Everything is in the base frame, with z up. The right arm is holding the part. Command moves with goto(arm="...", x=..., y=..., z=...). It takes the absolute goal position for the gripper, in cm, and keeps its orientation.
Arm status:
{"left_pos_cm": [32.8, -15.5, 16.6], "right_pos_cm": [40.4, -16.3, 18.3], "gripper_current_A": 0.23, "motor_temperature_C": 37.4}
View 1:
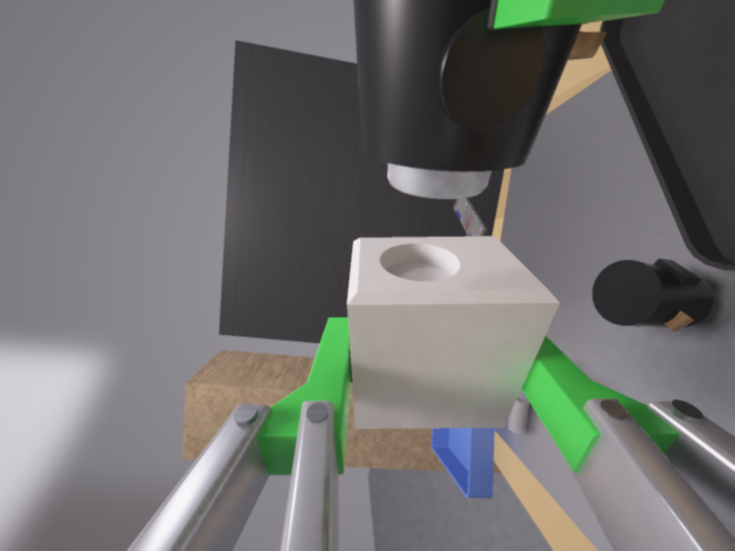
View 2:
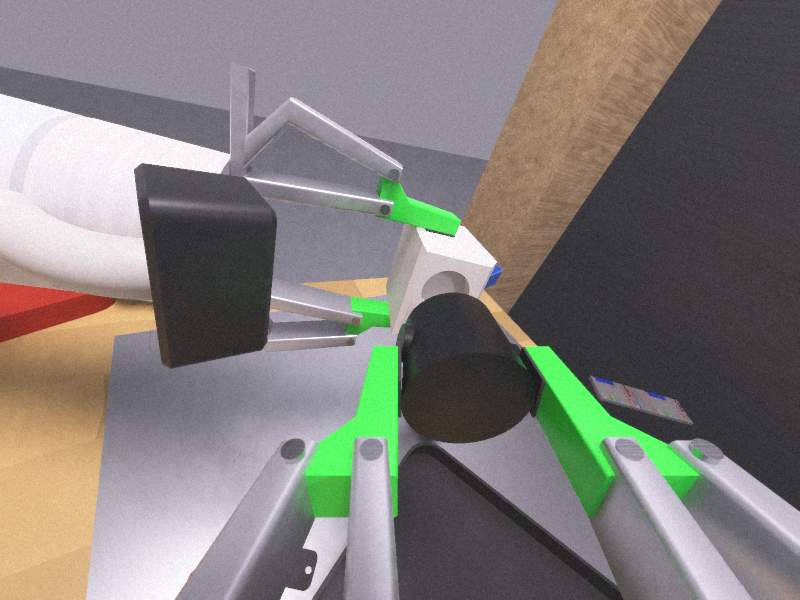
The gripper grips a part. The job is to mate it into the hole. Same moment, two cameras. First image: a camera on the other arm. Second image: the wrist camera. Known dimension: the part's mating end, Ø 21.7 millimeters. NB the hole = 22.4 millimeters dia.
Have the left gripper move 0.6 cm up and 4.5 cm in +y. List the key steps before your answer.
Now at [32.8, -15.5, 16.6]
Move by [0.0, 4.5, 0.6]
x: 32.8 + 0.0 = 32.8
y: -15.5 + 4.5 = -11.0
z: 16.6 + 0.6 = 17.2
Answer: goto(arm="left", x=32.8, y=-11.0, z=17.2)
